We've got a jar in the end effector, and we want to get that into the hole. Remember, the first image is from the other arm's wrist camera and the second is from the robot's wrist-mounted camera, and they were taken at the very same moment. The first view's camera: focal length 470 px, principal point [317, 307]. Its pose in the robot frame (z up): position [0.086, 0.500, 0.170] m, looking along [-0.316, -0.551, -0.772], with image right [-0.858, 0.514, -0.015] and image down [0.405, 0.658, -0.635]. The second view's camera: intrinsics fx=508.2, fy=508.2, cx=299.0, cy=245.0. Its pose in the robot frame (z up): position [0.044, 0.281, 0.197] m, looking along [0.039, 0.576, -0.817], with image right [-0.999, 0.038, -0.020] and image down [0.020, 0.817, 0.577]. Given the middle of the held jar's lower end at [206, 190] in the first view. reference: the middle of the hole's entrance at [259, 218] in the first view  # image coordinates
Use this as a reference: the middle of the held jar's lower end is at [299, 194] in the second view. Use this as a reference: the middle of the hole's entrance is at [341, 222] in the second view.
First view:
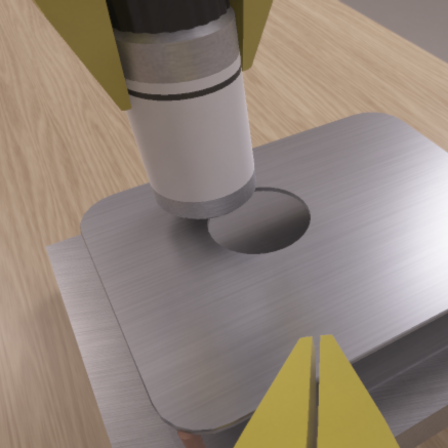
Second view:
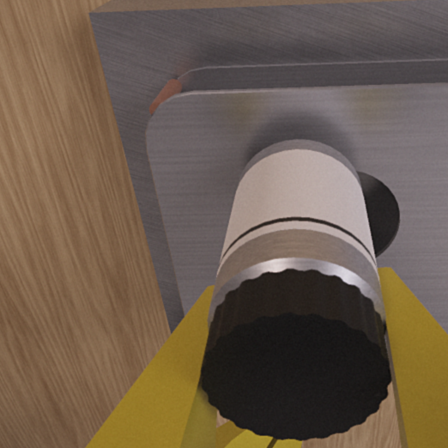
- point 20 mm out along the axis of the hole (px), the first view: [252, 172]
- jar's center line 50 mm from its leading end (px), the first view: [173, 45]
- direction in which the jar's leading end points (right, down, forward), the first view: [0.01, 0.64, 0.76]
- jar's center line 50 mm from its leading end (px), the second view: [297, 306]
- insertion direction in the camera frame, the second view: [0.02, -0.58, 0.82]
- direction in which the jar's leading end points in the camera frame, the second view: [0.01, -0.57, 0.82]
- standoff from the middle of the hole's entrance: 7.9 mm
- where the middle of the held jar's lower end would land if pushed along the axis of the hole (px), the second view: [300, 181]
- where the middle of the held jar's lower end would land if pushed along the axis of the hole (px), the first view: [210, 208]

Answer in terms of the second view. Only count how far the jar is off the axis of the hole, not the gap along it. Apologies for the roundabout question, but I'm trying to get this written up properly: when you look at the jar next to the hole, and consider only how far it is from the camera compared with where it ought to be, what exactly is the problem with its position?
It's too close to the camera

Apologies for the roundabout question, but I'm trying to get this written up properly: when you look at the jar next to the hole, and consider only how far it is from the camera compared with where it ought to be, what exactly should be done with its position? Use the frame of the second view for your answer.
Move it farther from the camera

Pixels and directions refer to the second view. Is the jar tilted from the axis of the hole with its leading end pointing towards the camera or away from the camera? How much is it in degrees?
0°
